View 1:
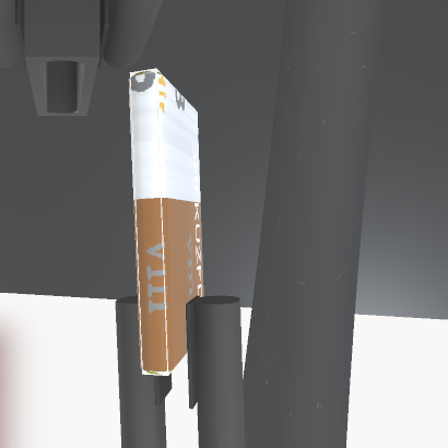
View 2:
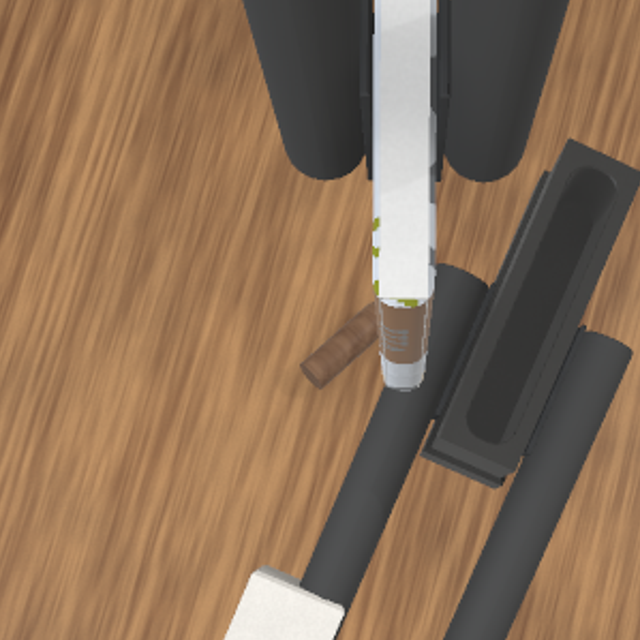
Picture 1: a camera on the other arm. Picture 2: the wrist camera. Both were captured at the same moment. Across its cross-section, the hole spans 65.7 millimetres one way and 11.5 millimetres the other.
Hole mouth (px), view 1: (62, 92)
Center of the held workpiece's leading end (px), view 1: (167, 94)
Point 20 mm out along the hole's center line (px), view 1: (62, 155)
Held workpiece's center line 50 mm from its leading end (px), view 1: (173, 251)
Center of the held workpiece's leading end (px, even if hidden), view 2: (404, 247)
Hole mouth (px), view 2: (542, 305)
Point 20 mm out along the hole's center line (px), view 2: (558, 284)
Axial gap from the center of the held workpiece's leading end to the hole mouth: 0.9 mm
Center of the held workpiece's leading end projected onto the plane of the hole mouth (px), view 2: (403, 249)
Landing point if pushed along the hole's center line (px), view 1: (167, 91)

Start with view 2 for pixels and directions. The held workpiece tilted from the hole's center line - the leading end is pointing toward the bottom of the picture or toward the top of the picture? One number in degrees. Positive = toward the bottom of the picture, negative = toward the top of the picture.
1

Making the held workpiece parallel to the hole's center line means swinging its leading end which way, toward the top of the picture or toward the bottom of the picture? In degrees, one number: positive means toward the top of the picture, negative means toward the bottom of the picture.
1

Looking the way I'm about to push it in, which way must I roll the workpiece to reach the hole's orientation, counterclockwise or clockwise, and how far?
Clockwise, 23°.

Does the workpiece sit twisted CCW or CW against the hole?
It sits twisted 23° CCW.

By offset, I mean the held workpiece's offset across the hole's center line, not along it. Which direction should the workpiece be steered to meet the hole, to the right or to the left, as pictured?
It should be steered to the right.

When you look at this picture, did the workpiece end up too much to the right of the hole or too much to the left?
left

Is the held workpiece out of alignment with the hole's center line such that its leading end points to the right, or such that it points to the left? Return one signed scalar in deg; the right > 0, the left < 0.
3

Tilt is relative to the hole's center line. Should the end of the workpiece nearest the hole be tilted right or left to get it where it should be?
left

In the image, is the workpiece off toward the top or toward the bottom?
Top

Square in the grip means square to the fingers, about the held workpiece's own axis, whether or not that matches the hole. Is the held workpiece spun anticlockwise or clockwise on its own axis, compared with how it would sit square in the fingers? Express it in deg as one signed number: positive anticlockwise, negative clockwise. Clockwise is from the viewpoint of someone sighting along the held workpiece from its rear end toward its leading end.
0

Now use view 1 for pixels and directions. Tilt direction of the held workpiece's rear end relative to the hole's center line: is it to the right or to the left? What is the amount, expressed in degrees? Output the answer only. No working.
Right, 3°

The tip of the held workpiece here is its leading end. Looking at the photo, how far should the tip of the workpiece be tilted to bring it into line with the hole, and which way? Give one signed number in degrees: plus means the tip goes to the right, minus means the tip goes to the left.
3°
